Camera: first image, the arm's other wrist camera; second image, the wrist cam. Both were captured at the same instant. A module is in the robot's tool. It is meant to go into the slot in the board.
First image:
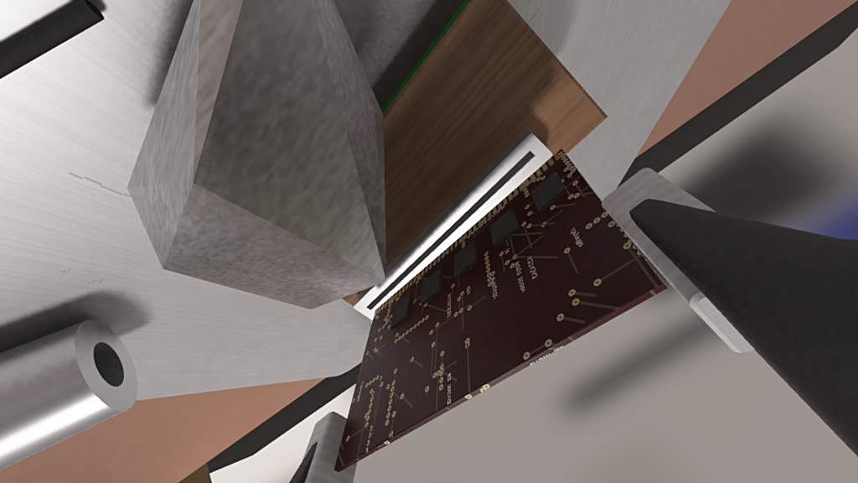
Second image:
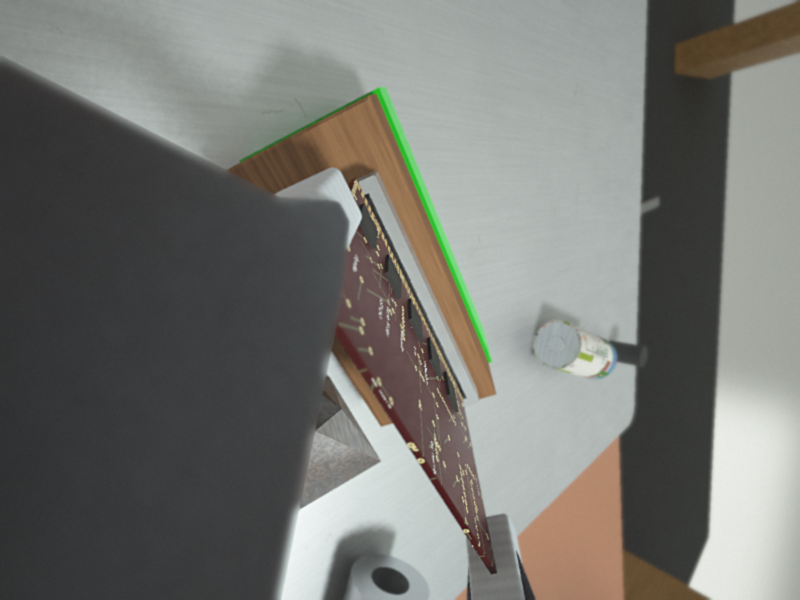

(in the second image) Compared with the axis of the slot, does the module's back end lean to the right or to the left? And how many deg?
right, 3 degrees
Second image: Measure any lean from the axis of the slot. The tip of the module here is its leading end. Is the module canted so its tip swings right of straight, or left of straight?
Left
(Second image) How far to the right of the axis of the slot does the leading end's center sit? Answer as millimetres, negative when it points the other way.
-1.8
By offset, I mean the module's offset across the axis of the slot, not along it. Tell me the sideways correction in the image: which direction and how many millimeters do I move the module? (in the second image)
Right, 1.8 mm
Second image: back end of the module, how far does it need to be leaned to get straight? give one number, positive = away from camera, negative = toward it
-2°
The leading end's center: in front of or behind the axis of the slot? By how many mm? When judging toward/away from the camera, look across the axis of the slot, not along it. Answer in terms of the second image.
in front, 6.6 mm
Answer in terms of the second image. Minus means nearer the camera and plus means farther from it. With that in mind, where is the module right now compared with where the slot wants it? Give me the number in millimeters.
-6.6 mm
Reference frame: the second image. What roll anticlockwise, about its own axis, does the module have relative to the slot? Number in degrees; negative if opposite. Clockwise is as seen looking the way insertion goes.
-1
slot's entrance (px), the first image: (438, 242)
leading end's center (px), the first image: (454, 243)
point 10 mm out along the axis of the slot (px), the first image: (438, 257)
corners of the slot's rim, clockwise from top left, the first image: (368, 305), (526, 154), (530, 159), (372, 308)
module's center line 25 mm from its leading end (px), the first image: (454, 297)
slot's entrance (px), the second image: (421, 311)
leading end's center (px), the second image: (416, 307)
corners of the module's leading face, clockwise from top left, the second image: (353, 187), (359, 184), (460, 393), (456, 395)
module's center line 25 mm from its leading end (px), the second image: (420, 362)
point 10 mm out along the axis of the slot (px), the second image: (421, 328)
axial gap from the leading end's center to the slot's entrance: 8.5 mm
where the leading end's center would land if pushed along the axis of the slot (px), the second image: (416, 293)
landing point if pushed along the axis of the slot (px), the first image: (454, 230)
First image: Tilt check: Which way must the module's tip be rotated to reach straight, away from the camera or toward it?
The tip must be rotated 3° away from the camera.
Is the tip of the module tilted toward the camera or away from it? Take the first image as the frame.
toward
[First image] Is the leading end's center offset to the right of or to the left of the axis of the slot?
right
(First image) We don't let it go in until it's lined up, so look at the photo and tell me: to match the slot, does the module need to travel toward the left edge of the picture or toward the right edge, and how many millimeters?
Toward the left edge, 5.2 mm
